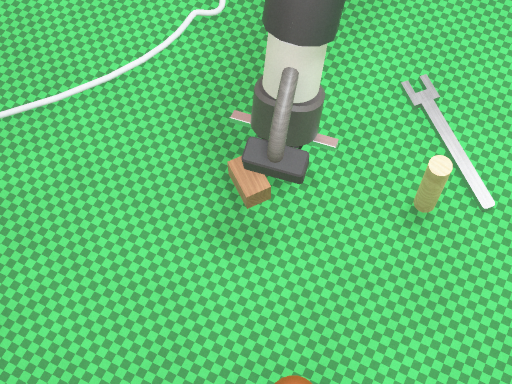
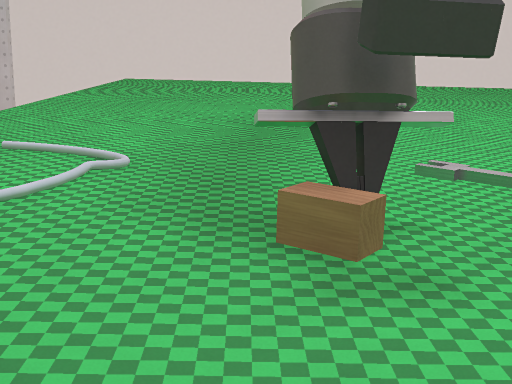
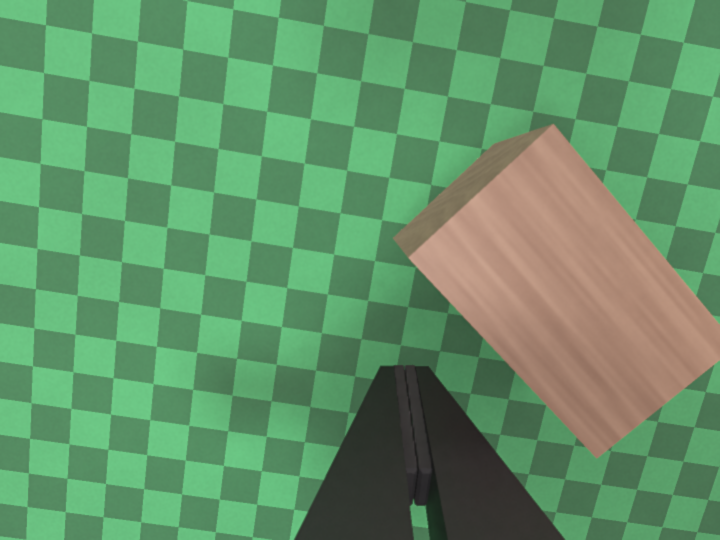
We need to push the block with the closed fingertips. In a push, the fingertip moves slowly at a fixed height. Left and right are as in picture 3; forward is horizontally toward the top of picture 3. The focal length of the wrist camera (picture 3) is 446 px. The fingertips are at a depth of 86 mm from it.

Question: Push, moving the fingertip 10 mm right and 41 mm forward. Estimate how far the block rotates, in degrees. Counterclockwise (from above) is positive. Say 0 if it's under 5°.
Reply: -38

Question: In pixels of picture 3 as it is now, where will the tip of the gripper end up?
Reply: (465, 161)

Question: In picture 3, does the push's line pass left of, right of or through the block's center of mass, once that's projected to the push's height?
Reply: Left of it
